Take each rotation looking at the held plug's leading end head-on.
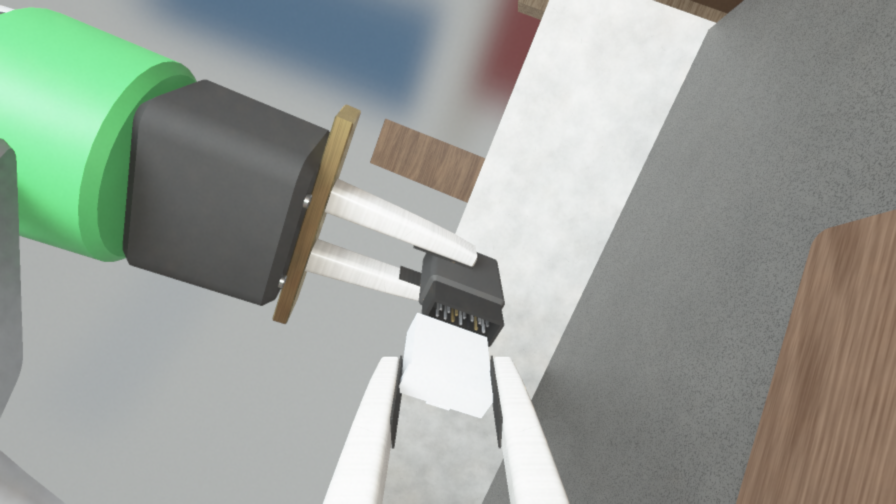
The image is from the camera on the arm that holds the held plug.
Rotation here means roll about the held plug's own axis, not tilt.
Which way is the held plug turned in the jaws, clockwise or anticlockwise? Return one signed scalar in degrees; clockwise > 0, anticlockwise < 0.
-24

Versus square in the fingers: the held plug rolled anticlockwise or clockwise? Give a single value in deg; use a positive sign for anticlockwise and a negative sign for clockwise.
24
